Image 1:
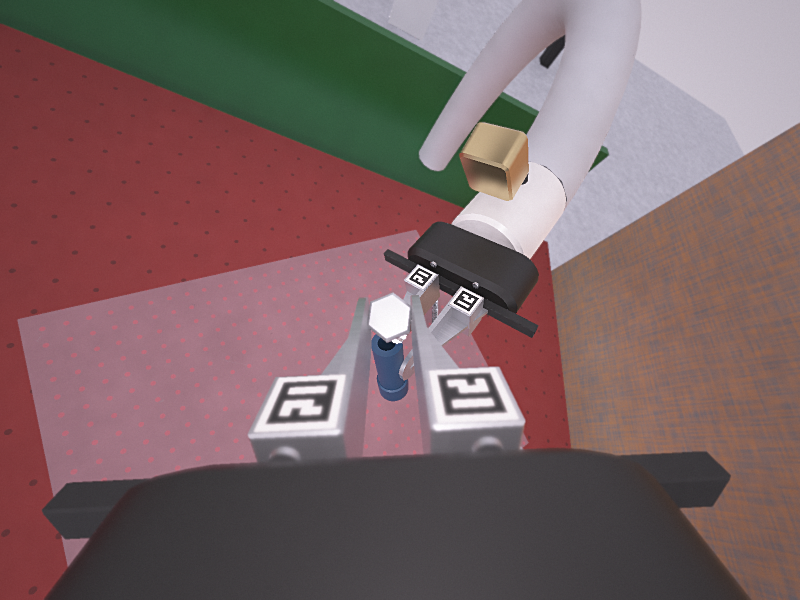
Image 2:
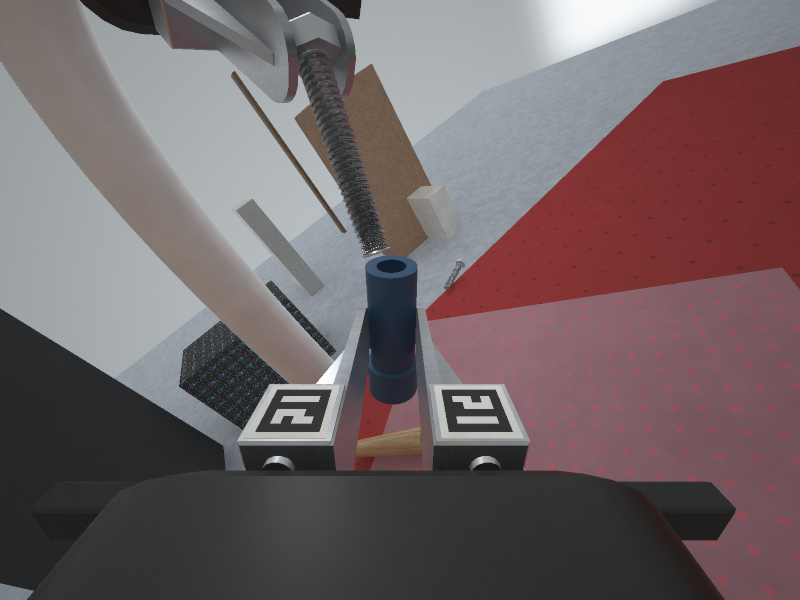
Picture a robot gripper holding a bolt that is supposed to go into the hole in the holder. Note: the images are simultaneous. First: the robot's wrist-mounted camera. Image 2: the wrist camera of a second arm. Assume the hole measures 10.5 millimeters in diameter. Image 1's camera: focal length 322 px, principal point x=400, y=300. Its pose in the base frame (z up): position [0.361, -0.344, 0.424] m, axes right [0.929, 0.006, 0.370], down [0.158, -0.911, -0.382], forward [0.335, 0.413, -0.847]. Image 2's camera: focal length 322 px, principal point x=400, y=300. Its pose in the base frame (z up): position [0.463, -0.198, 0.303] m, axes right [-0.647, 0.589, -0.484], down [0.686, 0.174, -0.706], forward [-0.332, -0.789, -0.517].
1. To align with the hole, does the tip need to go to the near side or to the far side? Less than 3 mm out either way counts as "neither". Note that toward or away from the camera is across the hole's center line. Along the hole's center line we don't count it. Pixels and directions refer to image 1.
neither
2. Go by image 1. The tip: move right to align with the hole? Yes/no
no
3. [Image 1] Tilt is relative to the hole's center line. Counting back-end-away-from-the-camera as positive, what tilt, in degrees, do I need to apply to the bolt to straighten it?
28.1 degrees
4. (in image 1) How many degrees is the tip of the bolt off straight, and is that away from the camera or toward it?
28.1°, away from the camera
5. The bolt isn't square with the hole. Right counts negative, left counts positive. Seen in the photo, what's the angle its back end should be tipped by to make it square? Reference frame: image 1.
-2.8°
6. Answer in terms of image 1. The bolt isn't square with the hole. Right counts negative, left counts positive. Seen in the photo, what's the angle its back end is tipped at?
2.8°
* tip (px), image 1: x=397, y=334
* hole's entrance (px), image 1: x=386, y=342
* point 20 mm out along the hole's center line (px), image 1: x=383, y=322
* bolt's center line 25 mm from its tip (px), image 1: x=395, y=329
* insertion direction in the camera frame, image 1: [0.06, 0.64, 0.77]
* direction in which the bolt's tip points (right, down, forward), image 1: [0.04, 0.20, 0.98]
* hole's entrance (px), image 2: x=391, y=266
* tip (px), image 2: x=376, y=254
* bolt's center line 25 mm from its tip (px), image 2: x=351, y=176
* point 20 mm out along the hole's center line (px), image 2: x=390, y=208
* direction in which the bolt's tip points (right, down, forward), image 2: [0.31, 0.94, 0.16]
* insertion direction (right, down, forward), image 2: [0.00, 0.85, 0.53]
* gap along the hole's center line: 6.6 mm
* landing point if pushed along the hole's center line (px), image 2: x=377, y=272
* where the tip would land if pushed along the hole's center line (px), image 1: x=398, y=340
